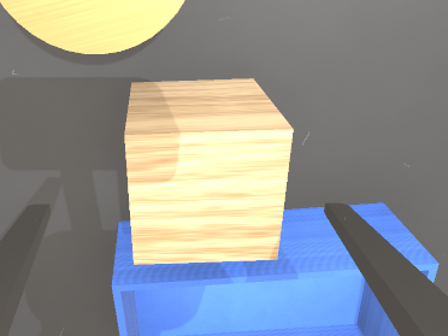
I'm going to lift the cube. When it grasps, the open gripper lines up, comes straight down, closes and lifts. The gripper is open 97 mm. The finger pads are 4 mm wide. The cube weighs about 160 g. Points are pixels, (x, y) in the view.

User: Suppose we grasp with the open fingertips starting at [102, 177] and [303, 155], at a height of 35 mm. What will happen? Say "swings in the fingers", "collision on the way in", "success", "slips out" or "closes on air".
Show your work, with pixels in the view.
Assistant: Way in: clear.
The fingers overlap it by 29 mm from their tips.
Width at the pads: 64 mm
Once gripped, the pads press on it about 5° from head-on.
Weight: about 160 g
Center of mass: [198, 163], 1 mm horizontally from the middle of where it's gripped
The pads can hold that.
Answer: success
